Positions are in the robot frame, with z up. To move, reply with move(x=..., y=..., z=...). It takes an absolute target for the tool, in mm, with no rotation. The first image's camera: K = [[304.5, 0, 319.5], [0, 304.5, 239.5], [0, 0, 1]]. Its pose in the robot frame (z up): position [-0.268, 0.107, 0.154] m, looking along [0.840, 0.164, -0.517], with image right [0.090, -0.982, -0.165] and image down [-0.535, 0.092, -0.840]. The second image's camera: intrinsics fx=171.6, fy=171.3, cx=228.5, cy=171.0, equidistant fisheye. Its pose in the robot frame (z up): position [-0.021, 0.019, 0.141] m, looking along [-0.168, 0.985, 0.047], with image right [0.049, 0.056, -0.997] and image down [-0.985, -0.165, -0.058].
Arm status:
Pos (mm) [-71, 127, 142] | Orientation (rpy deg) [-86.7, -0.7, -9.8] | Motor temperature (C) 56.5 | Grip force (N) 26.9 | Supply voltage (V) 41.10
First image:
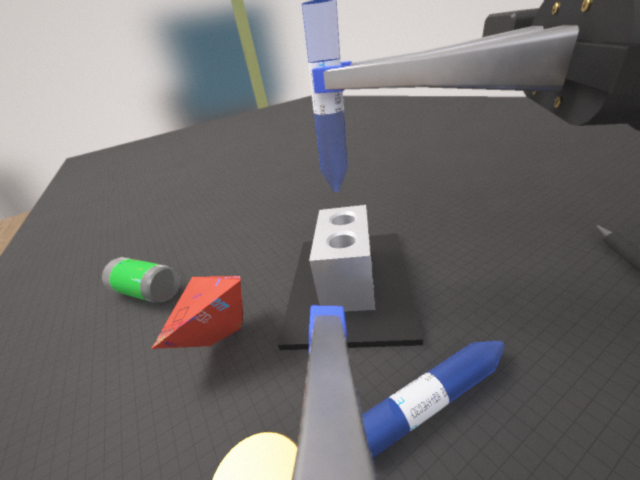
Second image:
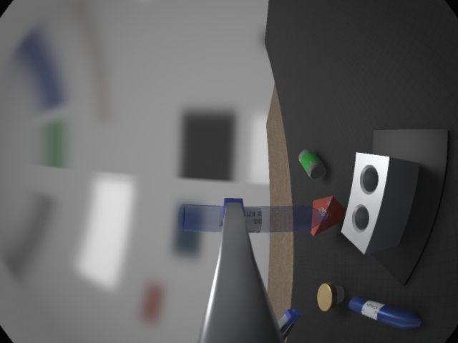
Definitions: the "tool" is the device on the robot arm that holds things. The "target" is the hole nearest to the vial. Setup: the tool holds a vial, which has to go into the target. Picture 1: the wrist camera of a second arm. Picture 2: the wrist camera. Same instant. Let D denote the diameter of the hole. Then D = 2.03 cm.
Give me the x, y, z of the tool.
[-71, 127, 142]
